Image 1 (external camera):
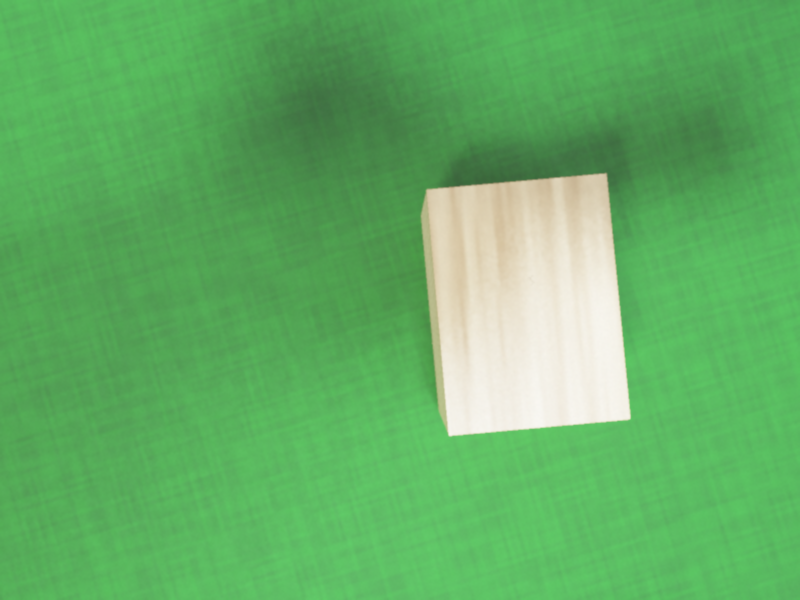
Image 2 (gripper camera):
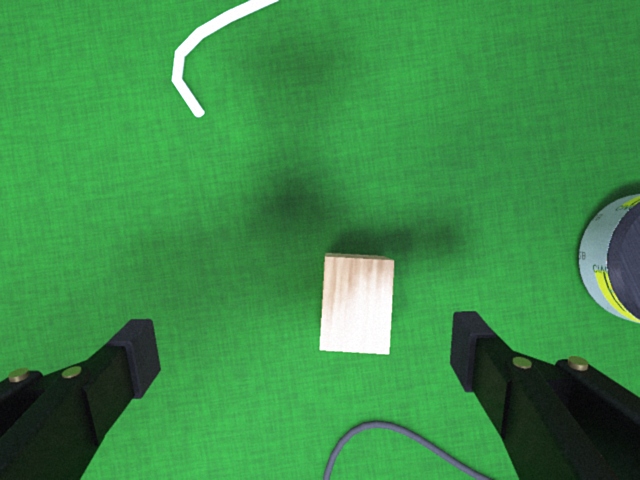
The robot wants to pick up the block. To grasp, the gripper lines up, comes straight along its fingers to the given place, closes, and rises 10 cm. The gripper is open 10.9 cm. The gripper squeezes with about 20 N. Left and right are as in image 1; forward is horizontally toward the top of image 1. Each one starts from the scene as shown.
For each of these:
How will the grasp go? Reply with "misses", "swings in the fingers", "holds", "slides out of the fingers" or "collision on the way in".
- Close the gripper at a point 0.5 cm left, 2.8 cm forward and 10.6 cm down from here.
holds
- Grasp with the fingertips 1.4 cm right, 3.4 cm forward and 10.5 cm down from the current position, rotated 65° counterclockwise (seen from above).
collision on the way in
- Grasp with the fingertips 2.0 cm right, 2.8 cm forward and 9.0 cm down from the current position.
holds
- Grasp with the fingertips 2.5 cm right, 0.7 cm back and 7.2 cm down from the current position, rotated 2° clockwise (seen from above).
misses
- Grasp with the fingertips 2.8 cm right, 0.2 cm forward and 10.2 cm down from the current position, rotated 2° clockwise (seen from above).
holds
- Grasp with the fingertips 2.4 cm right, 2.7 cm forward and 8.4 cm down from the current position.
holds
